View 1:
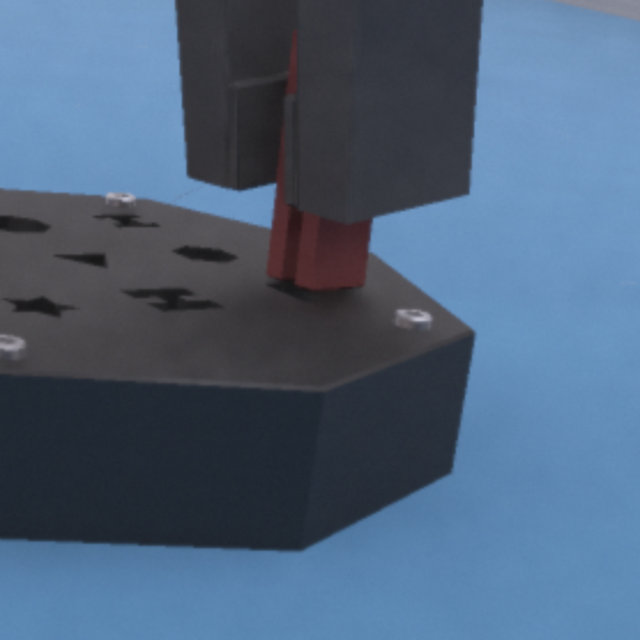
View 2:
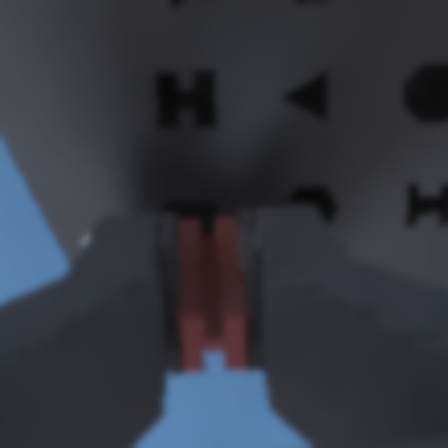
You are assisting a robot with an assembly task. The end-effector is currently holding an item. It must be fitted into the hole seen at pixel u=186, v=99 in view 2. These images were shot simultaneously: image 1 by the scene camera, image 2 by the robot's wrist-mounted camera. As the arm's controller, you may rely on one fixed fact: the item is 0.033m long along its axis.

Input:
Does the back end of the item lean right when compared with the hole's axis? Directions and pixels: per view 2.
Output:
Yes
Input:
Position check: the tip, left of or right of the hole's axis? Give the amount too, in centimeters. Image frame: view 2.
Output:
Right, 0.54 cm
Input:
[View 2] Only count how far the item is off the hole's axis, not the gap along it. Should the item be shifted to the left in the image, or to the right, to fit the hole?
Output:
It should be shifted to the left.
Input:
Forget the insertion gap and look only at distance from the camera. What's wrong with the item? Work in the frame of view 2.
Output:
Too far from the camera.
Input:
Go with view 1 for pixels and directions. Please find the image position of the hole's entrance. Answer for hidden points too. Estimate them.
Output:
[172, 299]
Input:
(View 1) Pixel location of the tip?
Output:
[314, 282]
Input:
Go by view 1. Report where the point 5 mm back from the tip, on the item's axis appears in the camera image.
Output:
[319, 245]
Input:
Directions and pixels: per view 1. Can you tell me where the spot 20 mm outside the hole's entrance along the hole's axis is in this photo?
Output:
[192, 141]
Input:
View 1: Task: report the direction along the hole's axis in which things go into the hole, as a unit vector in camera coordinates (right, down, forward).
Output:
[-0.10, 0.96, 0.26]
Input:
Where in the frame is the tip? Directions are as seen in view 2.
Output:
[208, 242]
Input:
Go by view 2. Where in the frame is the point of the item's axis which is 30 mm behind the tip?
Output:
[213, 334]
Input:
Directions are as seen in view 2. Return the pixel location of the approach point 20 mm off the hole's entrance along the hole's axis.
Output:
[180, 141]
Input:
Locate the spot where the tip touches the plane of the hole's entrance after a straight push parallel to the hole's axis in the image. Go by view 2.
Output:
[208, 242]
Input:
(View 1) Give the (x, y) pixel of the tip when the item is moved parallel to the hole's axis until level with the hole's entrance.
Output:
[314, 284]
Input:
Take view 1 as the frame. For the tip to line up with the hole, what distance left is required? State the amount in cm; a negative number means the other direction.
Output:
1.77
